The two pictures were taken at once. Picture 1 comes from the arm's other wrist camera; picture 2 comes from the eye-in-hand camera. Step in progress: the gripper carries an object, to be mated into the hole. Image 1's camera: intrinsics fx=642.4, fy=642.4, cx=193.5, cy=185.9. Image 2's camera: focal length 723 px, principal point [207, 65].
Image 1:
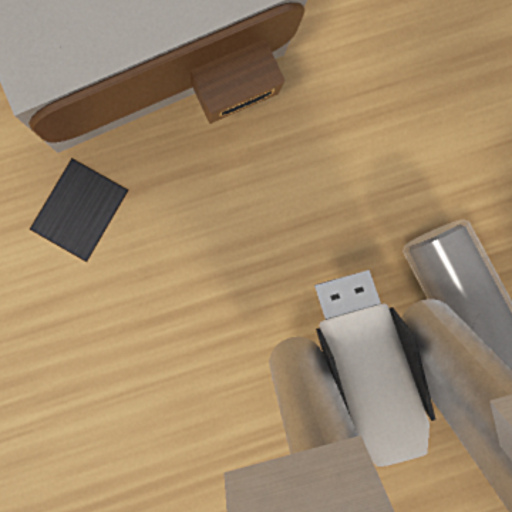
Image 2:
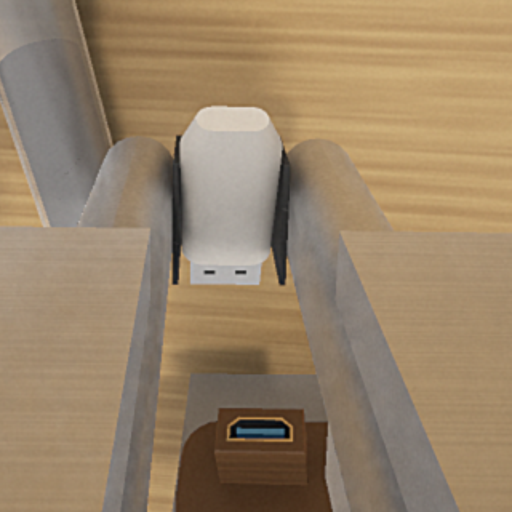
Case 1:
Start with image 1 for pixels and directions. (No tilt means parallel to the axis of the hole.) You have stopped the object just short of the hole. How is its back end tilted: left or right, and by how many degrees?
Left, 7°
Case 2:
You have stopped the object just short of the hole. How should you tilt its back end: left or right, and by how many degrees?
Right, 7°
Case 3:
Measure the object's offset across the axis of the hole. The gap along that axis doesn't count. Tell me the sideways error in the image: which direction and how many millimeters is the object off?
Right, 2.9 mm
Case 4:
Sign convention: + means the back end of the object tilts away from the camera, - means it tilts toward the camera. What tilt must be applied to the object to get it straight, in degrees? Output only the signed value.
+11
